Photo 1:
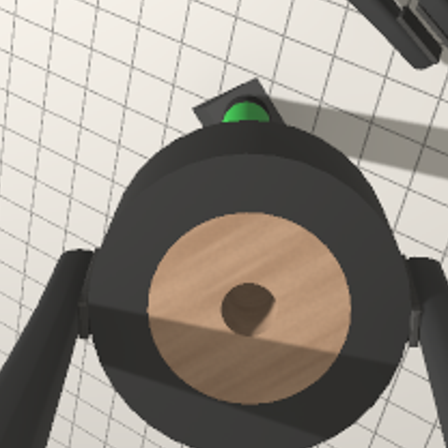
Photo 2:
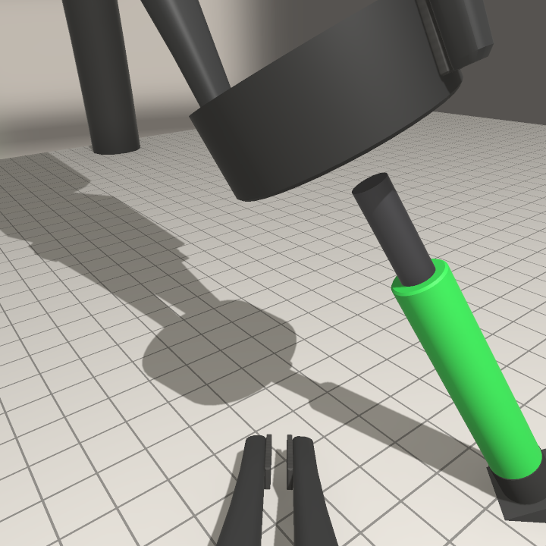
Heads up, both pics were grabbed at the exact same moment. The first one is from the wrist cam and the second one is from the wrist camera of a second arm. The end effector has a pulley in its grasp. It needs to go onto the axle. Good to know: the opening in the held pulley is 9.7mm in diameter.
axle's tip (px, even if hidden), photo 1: (243,231)
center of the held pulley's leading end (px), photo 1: (249,255)
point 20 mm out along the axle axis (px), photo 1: (243,270)
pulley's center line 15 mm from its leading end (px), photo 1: (249,292)
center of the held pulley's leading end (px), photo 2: (343,140)
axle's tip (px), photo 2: (369,183)
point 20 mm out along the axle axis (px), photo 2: (328,106)
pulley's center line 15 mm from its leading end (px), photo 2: (313,78)
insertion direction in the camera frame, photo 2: [0.51, 0.79, 0.33]
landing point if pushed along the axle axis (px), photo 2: (366,183)
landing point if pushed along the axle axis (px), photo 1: (249,234)

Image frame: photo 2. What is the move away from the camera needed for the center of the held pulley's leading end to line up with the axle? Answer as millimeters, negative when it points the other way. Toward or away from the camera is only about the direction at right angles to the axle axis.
-1

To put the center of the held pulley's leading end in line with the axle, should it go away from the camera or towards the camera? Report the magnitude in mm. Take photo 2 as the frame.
1 mm towards

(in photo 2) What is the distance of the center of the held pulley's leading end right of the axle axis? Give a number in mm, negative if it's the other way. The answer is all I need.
-1

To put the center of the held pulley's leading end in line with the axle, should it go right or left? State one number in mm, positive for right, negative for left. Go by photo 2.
1

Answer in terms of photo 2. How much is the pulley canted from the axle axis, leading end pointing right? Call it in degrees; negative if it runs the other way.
-2

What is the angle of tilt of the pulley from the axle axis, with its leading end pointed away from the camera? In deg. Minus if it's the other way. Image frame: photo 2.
-2

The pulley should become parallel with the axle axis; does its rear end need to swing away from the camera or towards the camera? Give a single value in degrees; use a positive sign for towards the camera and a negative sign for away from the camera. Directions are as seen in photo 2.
2
